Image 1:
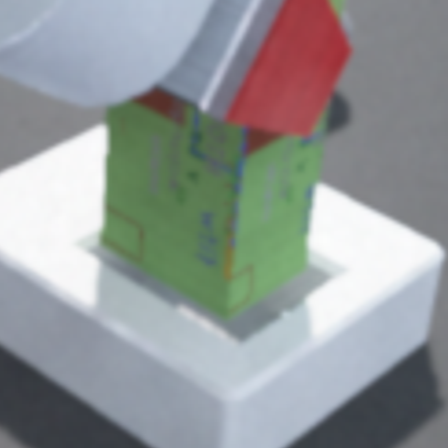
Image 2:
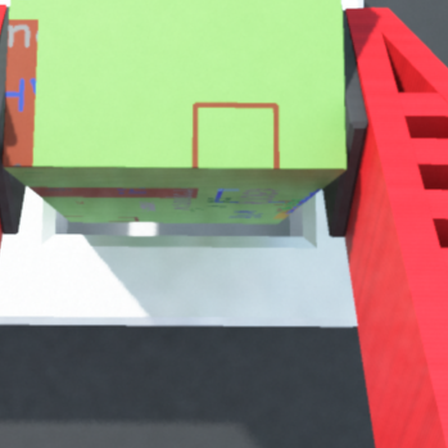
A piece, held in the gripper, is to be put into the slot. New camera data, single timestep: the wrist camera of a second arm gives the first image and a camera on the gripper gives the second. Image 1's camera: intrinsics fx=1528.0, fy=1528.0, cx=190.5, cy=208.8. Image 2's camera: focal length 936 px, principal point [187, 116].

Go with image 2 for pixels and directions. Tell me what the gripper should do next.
It's lined up and straight, so guide it straight in.
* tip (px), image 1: [202, 257]
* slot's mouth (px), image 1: [211, 256]
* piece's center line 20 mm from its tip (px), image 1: [210, 174]
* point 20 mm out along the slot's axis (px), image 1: [219, 173]
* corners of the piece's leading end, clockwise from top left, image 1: [99, 245], [181, 200], [306, 269], [226, 321]
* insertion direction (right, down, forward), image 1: [-0.07, 0.83, 0.55]
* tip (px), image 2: [175, 149]
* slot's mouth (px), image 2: [180, 139]
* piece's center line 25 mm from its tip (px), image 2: [175, 120]
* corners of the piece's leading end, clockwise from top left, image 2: [75, 76], [275, 78], [277, 224], [70, 222]
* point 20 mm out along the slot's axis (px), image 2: [180, 115]
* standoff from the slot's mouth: 0 mm
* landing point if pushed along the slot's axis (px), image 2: [175, 149]
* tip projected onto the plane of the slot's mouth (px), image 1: [202, 258]
